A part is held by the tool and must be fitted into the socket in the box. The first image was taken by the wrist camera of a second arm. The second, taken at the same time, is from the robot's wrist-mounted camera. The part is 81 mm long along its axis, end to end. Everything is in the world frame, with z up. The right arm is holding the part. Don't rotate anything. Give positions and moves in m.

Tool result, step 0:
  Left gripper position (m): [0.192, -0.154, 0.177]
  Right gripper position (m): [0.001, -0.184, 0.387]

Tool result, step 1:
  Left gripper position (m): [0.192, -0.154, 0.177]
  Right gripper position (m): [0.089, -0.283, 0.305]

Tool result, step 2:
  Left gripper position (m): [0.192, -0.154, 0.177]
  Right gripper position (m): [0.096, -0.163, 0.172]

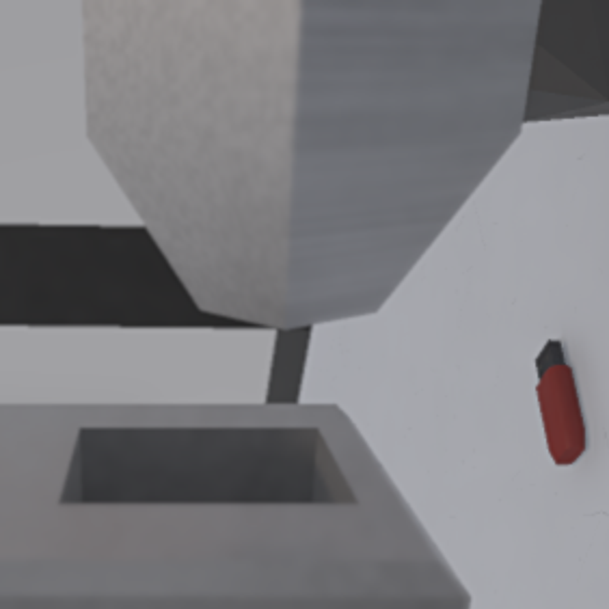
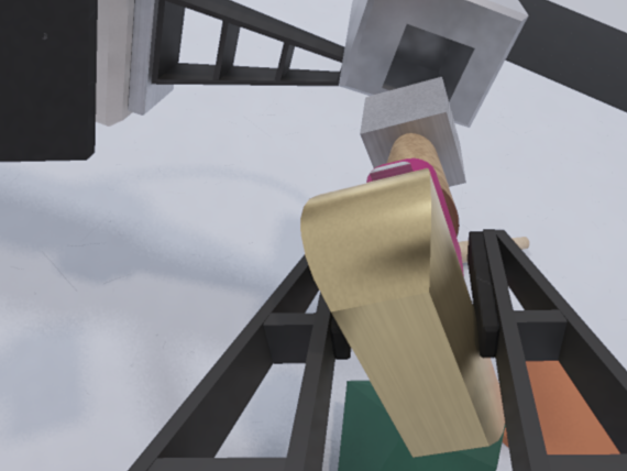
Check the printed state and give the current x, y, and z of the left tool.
[0.192, -0.154, 0.177]
